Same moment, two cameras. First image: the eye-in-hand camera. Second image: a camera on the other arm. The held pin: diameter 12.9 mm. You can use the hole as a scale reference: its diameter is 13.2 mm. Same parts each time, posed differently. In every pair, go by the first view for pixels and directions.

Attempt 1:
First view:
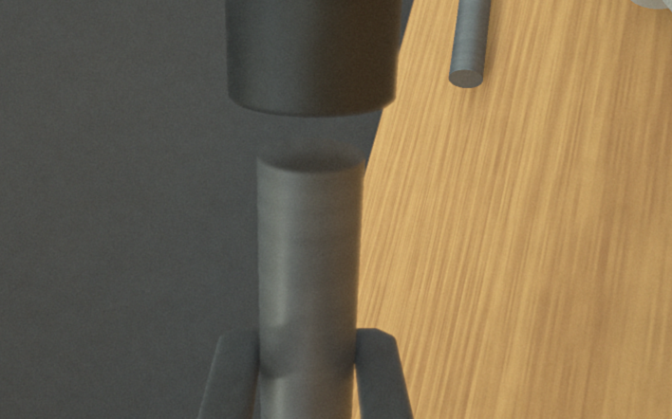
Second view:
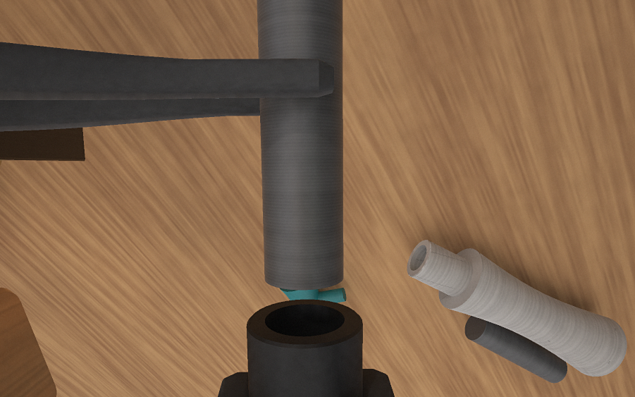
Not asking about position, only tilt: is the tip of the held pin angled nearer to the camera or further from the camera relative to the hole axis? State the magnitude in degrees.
0°
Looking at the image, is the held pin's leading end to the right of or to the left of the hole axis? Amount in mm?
0.0 mm
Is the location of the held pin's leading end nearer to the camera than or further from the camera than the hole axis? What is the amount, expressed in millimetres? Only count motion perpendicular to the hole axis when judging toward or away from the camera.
0.0 mm
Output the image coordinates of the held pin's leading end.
[311, 153]
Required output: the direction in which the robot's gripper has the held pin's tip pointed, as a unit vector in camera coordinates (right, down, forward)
[0.03, -0.96, -0.29]

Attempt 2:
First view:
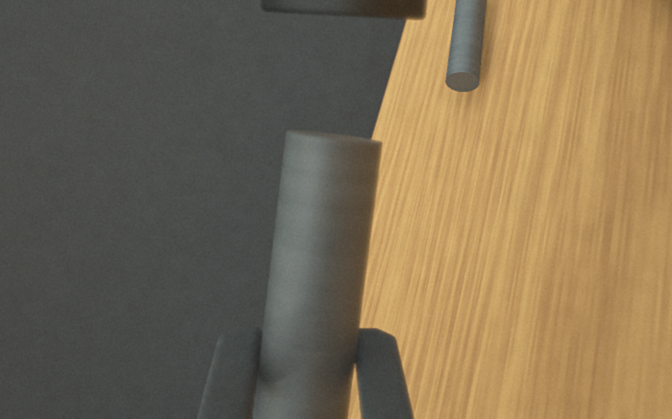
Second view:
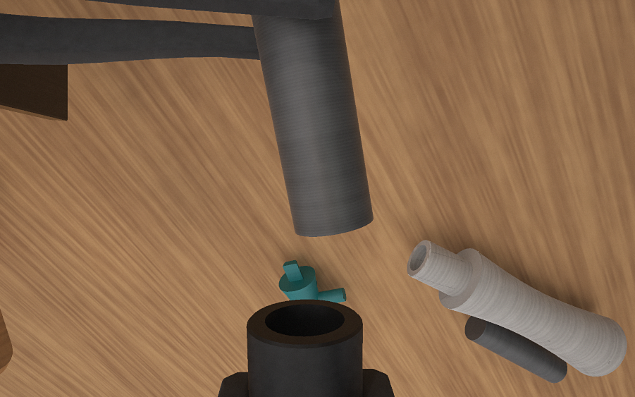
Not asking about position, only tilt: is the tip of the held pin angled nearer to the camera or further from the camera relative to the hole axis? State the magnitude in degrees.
10° further
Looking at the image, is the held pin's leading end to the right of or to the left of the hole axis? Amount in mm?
0.2 mm left
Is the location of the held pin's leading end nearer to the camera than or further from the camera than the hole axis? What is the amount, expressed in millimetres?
5.0 mm further
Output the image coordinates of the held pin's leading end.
[334, 136]
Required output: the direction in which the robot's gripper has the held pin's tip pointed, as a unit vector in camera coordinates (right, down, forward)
[0.12, -0.99, -0.05]

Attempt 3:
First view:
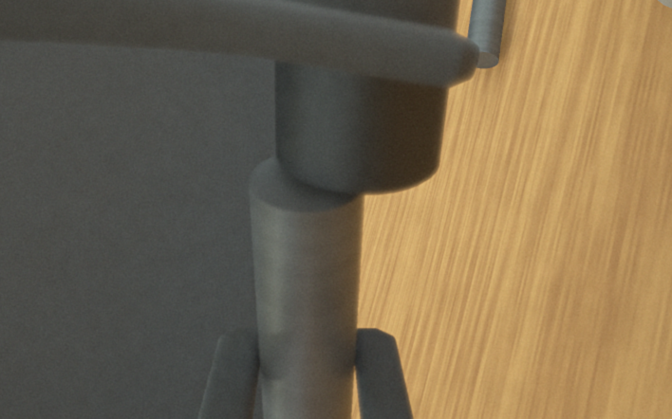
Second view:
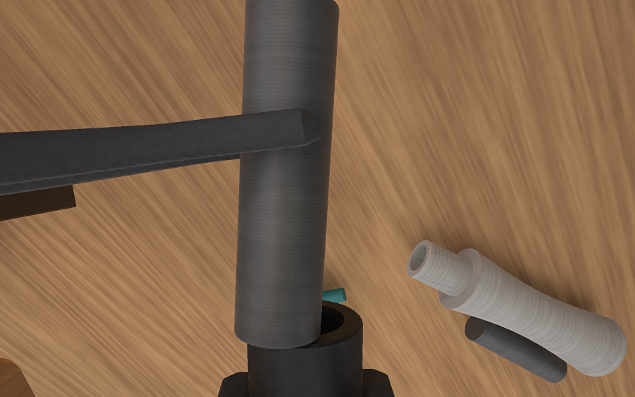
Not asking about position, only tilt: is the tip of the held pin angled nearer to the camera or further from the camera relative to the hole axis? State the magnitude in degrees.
4° nearer
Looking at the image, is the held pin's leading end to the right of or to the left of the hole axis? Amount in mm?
5.6 mm left
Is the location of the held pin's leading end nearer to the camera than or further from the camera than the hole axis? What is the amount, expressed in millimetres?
4.4 mm nearer
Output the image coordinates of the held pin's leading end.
[307, 178]
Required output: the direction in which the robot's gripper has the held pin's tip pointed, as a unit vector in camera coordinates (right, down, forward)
[0.02, -0.89, -0.45]

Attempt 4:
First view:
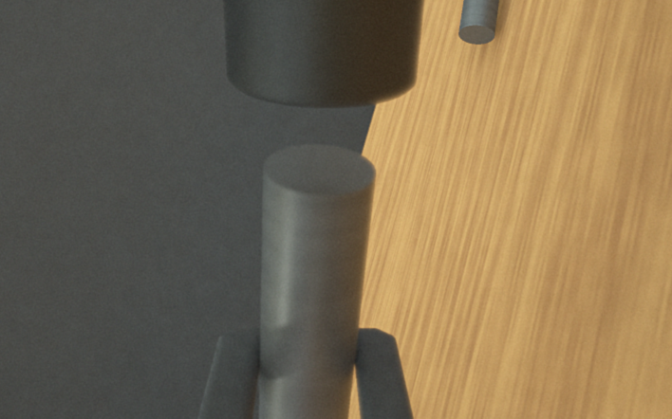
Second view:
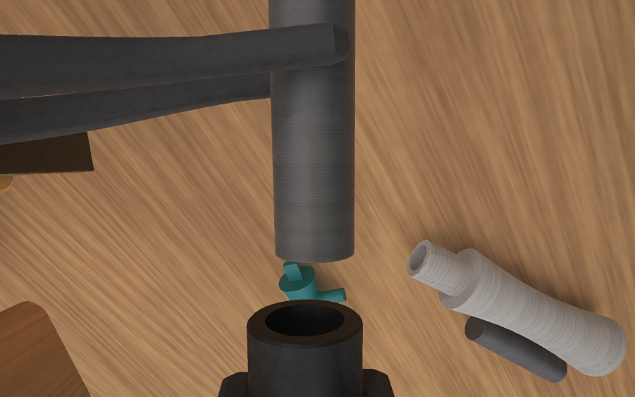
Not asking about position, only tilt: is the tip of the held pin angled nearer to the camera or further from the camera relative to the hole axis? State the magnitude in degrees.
0°
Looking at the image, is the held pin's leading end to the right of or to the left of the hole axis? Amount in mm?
0.0 mm
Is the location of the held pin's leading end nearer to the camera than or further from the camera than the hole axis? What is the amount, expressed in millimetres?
1.8 mm further
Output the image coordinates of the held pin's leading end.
[319, 167]
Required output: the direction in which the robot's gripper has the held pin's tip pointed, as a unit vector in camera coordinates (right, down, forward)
[0.06, -0.92, -0.38]

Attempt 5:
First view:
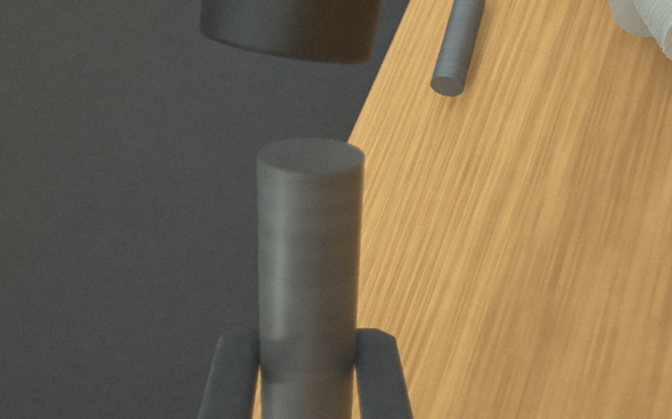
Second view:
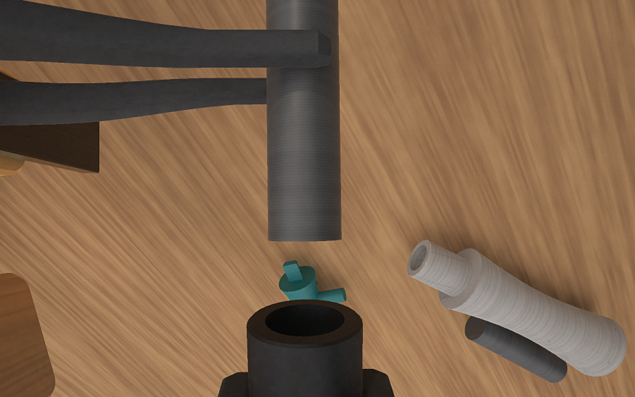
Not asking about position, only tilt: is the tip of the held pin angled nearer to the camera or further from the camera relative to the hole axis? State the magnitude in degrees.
0°
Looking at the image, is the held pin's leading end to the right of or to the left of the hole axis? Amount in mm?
4.9 mm right
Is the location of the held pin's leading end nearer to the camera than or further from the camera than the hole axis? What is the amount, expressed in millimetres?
0.3 mm further
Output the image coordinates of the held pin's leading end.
[311, 153]
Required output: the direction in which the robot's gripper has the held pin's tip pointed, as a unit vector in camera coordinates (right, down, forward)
[0.03, -0.96, -0.29]

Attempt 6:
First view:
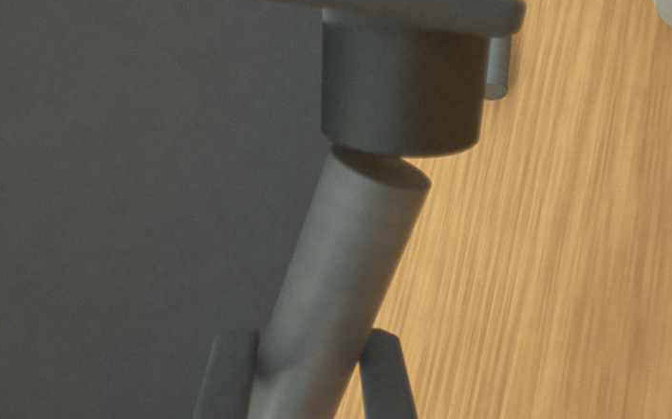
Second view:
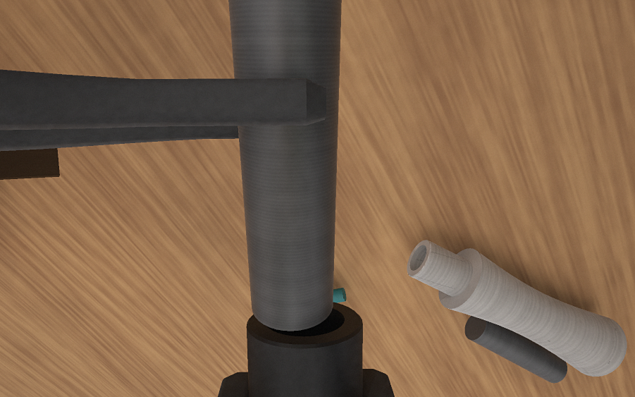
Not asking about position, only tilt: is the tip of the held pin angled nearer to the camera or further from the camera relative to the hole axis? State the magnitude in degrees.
2° further
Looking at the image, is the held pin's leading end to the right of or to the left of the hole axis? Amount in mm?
1.8 mm left
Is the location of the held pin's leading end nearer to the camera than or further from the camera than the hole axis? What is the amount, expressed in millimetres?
2.2 mm nearer
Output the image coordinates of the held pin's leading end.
[381, 165]
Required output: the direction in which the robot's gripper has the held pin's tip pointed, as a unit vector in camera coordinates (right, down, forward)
[0.31, -0.91, -0.27]
